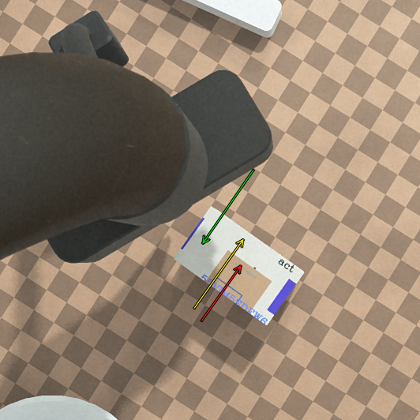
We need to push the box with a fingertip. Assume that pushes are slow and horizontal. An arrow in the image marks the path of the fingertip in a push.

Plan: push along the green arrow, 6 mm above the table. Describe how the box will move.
It slides, and turns counterclockwise by about 40° (seen from above).
